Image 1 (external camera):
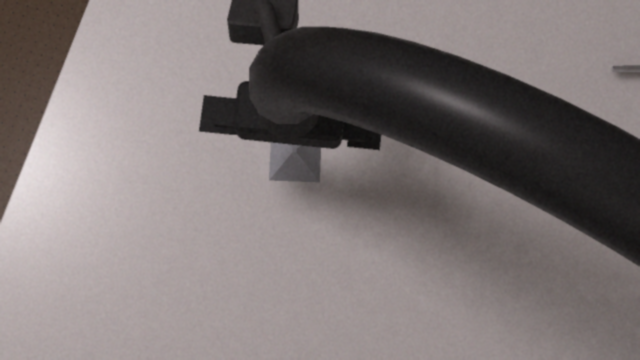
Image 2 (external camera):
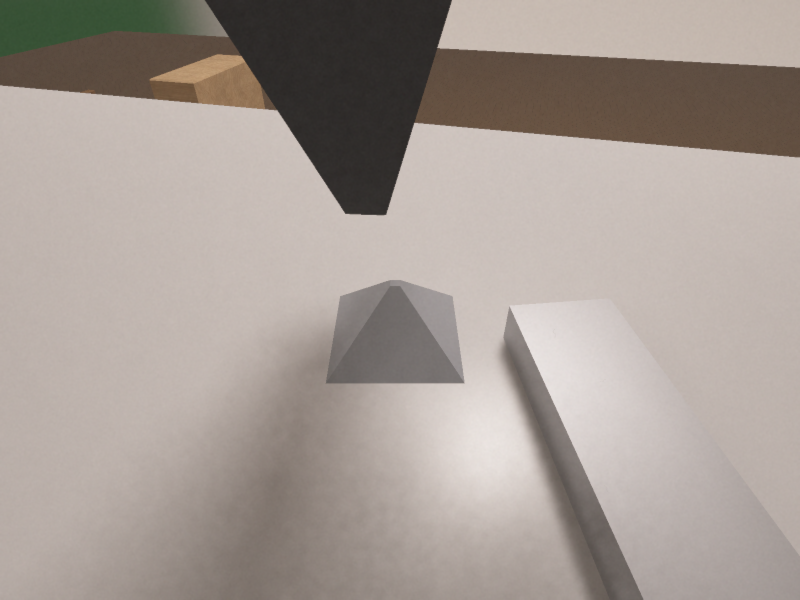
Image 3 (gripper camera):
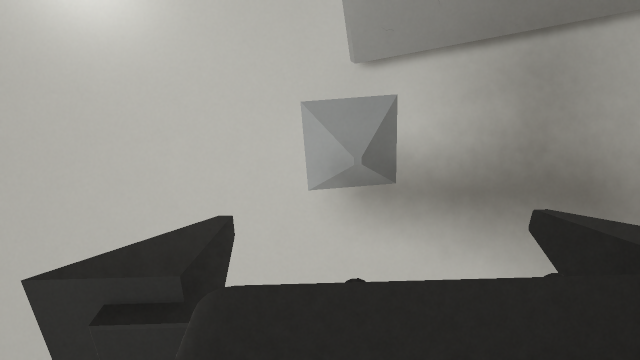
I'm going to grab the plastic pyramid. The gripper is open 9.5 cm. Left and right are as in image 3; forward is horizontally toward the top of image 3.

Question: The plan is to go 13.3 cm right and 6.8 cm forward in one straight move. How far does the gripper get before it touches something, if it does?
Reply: All the way
